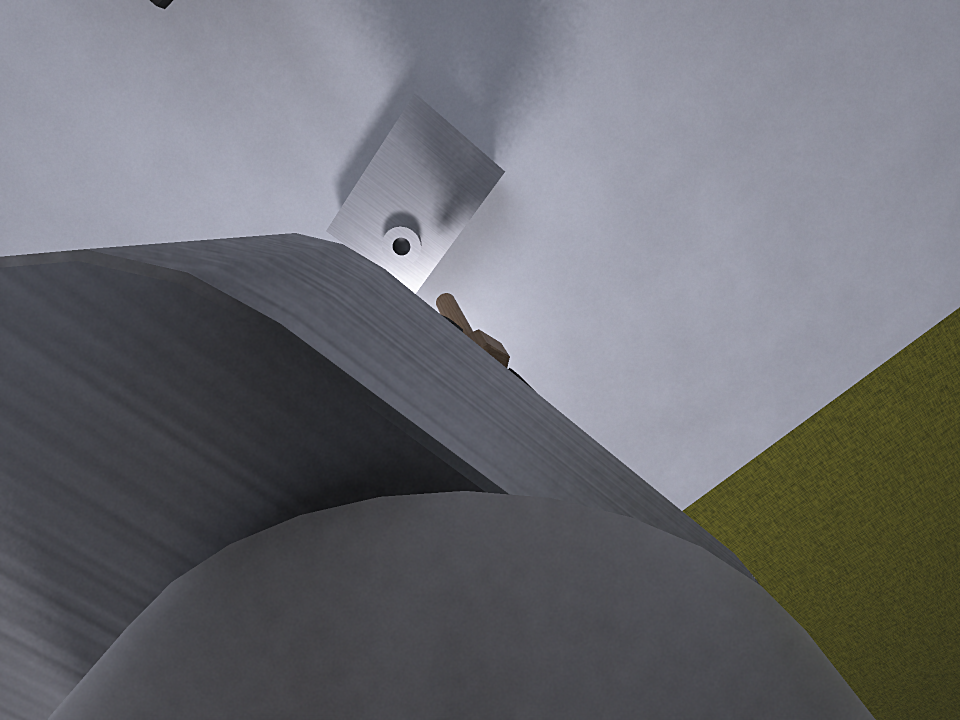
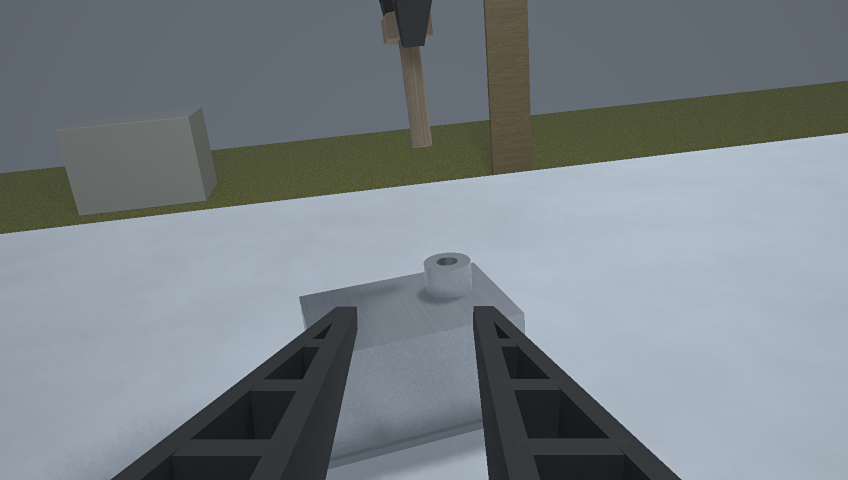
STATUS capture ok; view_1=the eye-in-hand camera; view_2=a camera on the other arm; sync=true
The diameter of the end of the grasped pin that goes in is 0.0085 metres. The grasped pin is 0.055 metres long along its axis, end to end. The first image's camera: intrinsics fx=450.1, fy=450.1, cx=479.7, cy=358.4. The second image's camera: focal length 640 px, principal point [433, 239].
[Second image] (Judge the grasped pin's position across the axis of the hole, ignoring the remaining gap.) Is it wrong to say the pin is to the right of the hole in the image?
Yes

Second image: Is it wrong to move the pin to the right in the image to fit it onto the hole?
No

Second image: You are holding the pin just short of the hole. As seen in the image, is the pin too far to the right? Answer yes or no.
No

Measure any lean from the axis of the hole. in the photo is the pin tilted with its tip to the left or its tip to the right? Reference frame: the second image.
right

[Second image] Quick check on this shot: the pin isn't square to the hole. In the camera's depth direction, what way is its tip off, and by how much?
Toward the camera, 15°

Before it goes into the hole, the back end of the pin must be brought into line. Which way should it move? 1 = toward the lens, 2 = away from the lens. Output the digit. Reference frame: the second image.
1

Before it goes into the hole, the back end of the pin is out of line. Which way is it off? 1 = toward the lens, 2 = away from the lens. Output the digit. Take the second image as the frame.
2

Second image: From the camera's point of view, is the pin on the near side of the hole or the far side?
The far side.

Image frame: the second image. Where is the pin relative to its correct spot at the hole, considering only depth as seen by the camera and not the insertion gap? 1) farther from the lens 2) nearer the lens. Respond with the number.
1
